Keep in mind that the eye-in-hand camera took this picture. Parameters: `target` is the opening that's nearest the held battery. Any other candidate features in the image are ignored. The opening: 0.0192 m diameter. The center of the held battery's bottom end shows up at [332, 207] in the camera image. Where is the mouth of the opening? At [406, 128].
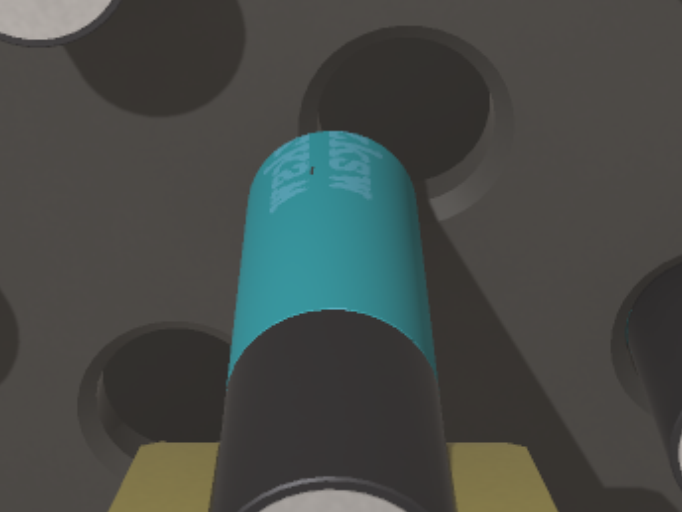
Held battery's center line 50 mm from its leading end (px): [332, 469]
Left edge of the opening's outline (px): [316, 133]
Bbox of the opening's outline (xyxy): [316, 43, 496, 210]
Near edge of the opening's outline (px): [402, 43]
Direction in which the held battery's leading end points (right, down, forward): [0.02, -0.34, 0.94]

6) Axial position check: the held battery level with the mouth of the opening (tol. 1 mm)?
Yes
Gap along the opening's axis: 0.1 mm
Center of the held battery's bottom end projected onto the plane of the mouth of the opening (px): [332, 207]
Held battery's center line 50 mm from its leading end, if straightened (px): [332, 469]

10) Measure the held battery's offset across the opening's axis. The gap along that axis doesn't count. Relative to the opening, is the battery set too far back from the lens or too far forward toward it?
Too far back from the lens, 8.7 mm.

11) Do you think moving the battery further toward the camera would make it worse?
No
